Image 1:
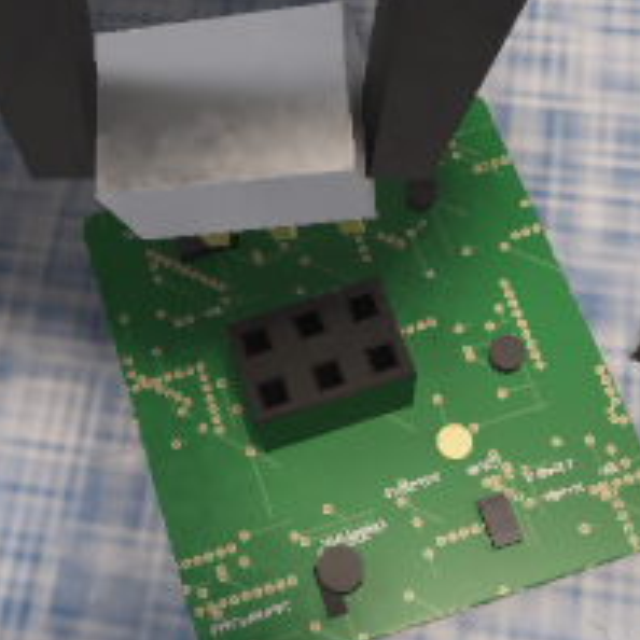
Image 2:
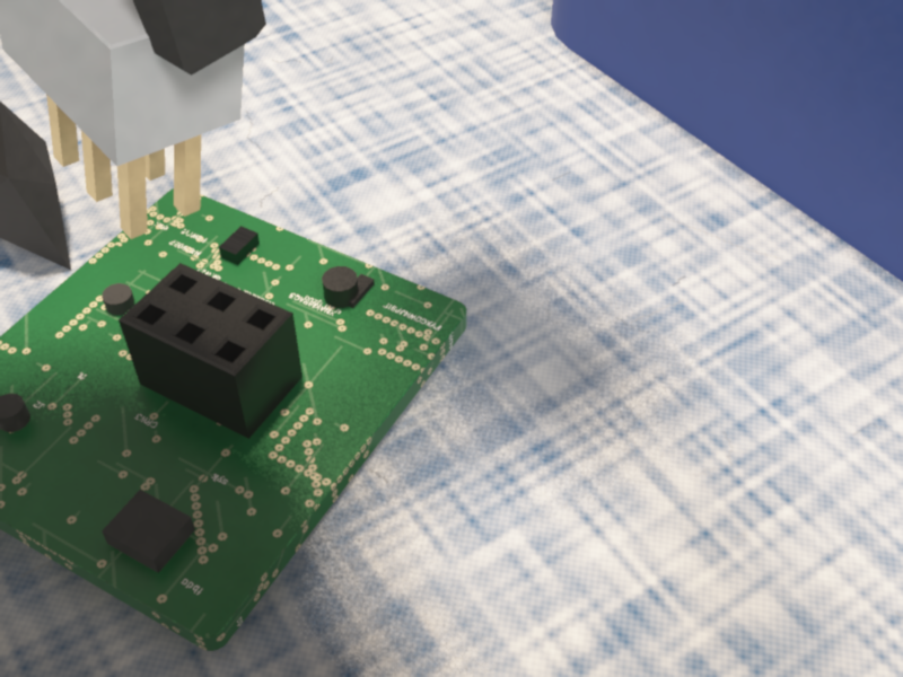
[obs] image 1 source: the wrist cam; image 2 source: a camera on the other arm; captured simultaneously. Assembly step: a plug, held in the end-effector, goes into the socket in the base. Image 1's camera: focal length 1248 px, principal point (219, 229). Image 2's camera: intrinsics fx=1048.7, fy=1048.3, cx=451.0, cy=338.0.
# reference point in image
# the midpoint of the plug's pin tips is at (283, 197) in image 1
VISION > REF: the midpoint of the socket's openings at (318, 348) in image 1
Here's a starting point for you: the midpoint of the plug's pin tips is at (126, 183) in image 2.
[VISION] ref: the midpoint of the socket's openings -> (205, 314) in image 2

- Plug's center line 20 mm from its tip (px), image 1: (246, 140)
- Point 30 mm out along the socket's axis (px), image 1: (310, 269)
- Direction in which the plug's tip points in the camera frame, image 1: [0.24, 0.27, 0.93]
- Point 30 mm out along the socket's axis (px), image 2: (170, 168)
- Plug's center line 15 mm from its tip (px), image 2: (121, 91)
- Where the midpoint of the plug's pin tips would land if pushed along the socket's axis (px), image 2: (173, 349)
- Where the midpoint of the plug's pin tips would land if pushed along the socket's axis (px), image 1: (297, 296)
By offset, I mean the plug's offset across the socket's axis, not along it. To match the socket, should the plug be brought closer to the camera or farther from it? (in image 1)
Closer
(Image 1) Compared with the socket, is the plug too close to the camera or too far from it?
Too far
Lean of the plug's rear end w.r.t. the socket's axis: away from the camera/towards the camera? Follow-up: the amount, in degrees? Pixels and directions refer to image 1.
6° towards
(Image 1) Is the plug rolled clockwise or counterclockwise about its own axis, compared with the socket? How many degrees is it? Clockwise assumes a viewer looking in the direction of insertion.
17° clockwise
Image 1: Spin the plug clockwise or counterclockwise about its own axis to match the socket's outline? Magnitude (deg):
17° counterclockwise
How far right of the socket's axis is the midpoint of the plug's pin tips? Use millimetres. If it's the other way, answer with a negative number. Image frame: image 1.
-2.1
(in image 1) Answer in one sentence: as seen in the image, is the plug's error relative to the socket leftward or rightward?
Its error is leftward.
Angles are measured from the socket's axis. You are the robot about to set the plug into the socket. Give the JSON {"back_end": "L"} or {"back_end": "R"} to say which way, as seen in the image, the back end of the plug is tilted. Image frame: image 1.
{"back_end": "L"}
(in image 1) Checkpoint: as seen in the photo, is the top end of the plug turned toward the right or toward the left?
left
